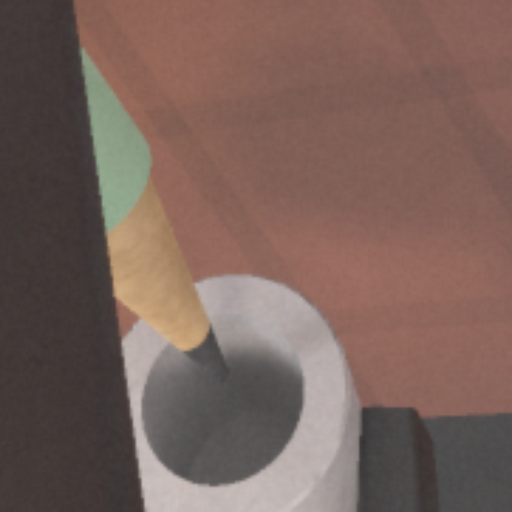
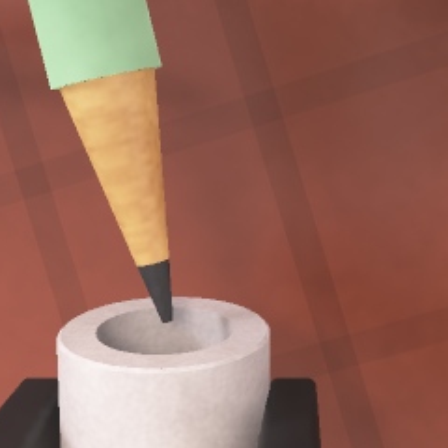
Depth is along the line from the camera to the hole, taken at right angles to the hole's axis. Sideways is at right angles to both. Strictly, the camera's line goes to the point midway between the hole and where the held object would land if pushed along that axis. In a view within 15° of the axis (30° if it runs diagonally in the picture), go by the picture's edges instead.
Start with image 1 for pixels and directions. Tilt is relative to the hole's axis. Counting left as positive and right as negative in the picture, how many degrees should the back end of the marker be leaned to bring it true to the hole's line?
-9°
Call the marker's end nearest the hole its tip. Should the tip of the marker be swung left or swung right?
It should be swung left.
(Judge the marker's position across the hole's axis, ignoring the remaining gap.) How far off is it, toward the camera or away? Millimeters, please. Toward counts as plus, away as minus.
-1.7 mm
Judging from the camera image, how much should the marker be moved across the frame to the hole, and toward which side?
0.8 mm toward the left
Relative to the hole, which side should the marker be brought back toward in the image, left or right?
Left
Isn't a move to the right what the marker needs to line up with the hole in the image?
No
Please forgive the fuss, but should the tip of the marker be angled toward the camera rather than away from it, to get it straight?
No
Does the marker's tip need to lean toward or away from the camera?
It needs to lean away from the camera.
